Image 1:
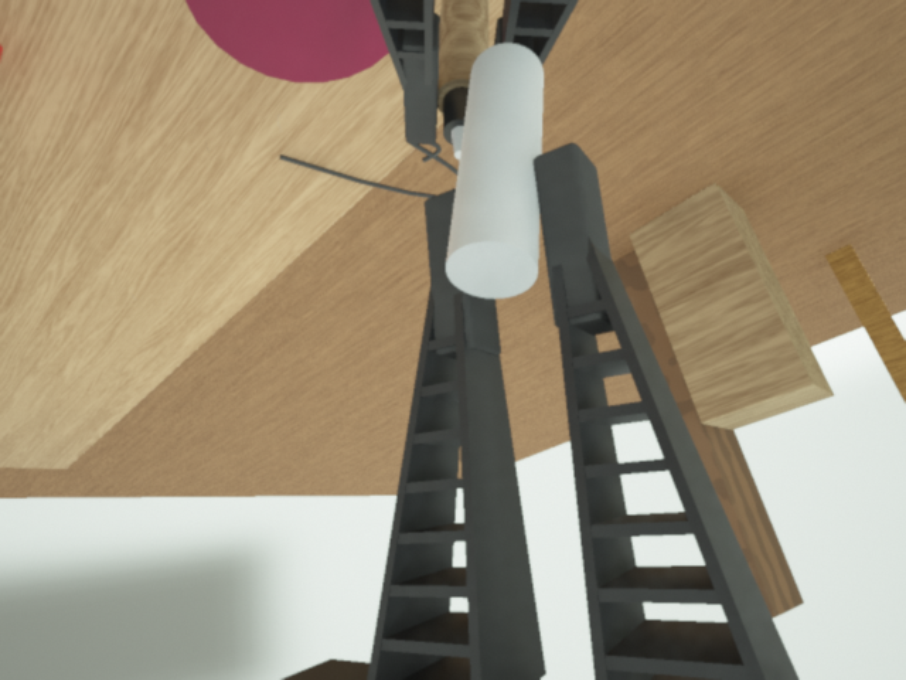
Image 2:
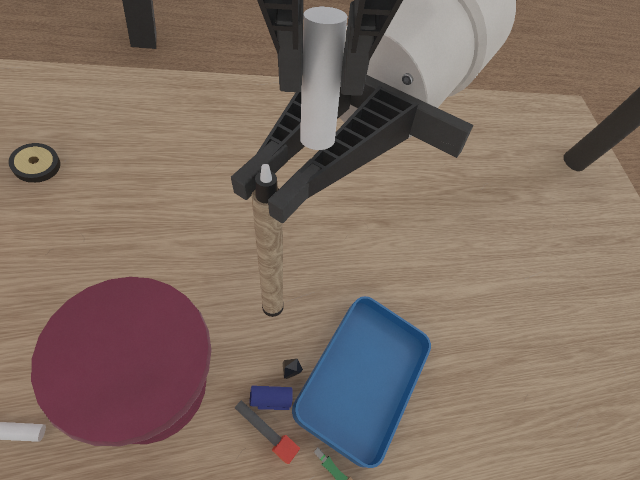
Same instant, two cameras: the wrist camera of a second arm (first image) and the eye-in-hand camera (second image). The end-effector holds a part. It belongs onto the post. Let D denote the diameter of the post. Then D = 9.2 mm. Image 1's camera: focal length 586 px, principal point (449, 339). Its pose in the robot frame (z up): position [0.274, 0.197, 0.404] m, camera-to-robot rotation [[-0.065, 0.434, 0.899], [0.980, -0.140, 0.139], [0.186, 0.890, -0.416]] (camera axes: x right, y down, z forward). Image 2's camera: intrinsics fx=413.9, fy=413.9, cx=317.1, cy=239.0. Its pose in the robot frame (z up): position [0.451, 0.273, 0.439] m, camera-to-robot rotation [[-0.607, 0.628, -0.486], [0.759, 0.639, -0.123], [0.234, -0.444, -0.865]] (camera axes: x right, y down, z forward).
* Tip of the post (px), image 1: (460, 155)
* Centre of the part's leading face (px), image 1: (507, 76)
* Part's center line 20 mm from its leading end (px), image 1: (501, 151)
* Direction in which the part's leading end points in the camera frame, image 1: [0.10, -0.85, 0.51]
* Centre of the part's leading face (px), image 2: (317, 140)
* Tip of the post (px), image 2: (265, 166)
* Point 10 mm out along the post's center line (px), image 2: (264, 145)
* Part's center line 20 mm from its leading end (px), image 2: (320, 92)
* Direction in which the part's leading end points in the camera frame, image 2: [-0.05, 0.66, 0.75]
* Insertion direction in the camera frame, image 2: [-0.07, 0.57, 0.82]
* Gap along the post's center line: 2 mm
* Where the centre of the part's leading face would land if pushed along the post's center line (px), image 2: (317, 143)
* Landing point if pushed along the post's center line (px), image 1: (506, 70)
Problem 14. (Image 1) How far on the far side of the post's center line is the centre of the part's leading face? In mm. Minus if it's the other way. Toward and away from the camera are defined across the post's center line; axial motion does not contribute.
-22
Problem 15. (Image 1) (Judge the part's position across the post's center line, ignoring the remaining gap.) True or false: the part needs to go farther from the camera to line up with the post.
True
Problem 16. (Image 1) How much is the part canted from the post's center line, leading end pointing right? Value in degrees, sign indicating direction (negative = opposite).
4
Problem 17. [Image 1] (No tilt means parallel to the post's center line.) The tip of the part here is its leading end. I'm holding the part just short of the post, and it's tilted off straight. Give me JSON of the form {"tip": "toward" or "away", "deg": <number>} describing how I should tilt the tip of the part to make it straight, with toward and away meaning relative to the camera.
{"tip": "toward", "deg": 5}
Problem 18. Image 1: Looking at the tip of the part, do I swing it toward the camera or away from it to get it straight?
Toward
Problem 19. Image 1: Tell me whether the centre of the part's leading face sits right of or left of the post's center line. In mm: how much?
9 mm right
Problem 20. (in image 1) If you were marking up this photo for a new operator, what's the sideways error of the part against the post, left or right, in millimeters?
Right, 9 mm
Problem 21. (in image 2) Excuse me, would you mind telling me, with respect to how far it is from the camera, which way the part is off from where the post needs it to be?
Too far from the camera
